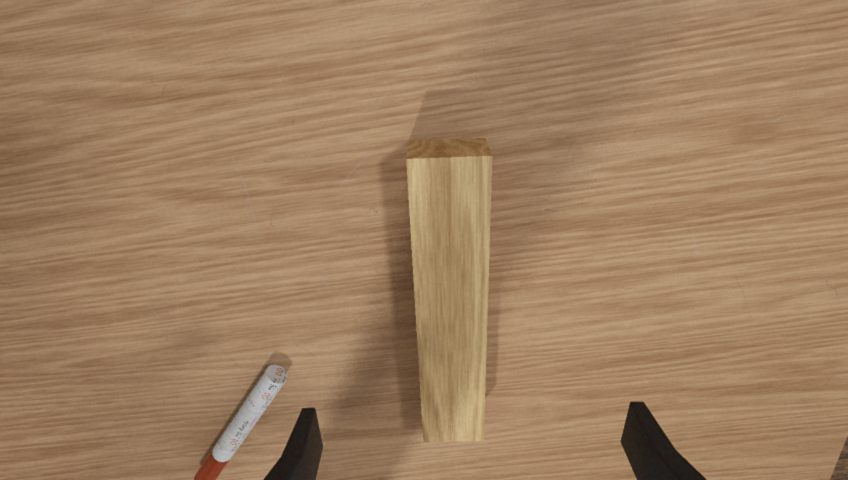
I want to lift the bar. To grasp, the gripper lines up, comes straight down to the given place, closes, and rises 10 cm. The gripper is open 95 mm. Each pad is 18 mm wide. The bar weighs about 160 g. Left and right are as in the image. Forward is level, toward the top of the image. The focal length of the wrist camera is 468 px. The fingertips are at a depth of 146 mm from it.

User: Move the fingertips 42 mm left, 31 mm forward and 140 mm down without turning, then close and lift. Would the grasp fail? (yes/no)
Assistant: yes

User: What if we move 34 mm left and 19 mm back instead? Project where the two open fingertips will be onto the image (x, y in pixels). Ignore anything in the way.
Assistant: [222, 467] and [508, 462]

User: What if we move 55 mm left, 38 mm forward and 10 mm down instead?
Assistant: [127, 312] and [449, 304]
